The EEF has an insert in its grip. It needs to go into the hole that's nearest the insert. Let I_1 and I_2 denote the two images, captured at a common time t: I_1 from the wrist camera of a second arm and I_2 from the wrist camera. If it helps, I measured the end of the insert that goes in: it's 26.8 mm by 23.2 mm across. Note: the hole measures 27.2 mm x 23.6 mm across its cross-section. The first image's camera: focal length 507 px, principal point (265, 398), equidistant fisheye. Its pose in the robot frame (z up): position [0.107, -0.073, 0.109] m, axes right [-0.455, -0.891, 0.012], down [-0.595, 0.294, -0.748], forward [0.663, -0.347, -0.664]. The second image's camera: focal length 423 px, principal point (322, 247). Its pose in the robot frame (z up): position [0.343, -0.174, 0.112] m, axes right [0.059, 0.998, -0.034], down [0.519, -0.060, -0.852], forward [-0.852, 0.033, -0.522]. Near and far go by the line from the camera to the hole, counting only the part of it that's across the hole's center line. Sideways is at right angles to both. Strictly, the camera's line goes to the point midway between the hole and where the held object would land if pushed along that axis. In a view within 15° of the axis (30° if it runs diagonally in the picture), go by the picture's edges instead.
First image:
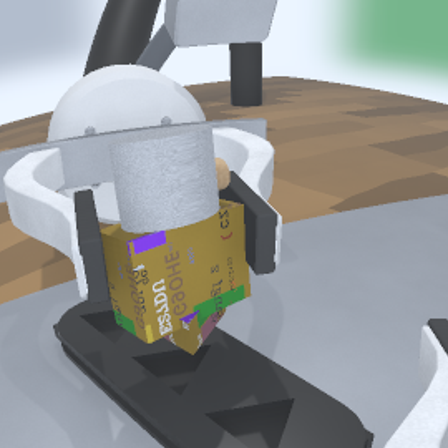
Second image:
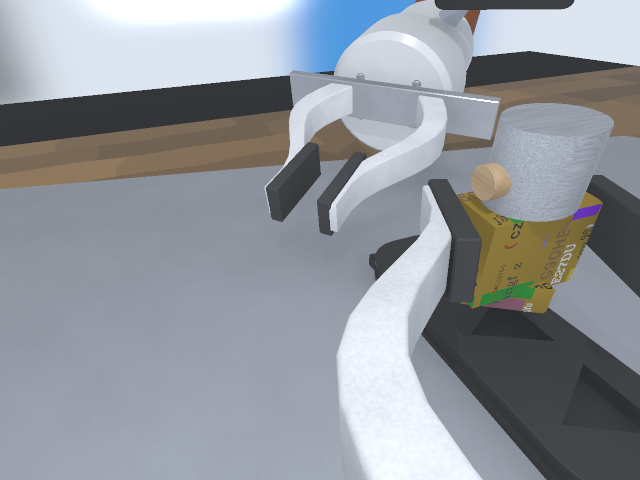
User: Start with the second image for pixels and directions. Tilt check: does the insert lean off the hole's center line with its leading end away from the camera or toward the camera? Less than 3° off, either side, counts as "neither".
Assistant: away

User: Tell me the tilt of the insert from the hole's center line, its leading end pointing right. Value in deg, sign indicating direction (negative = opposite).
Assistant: -4

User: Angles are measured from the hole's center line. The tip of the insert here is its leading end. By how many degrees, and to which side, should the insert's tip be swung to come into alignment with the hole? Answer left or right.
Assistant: 4 degrees, right

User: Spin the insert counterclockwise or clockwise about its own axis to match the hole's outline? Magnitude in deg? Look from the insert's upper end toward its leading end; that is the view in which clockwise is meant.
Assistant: counterclockwise, 2°

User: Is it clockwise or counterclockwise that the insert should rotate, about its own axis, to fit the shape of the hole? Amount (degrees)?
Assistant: counterclockwise, 2°

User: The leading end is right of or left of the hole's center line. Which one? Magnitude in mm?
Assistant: left, 5.2 mm
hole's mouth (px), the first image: (174, 364)
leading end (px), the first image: (187, 330)
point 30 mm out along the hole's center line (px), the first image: (164, 282)
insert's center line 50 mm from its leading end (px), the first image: (165, 170)
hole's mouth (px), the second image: (507, 322)
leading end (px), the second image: (497, 293)
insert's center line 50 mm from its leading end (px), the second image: (543, 156)
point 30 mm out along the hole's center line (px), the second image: (525, 249)
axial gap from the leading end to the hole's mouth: 12.2 mm
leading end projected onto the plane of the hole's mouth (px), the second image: (491, 320)
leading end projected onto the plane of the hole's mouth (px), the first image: (191, 362)

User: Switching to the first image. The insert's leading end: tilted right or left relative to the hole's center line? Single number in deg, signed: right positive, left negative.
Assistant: 3
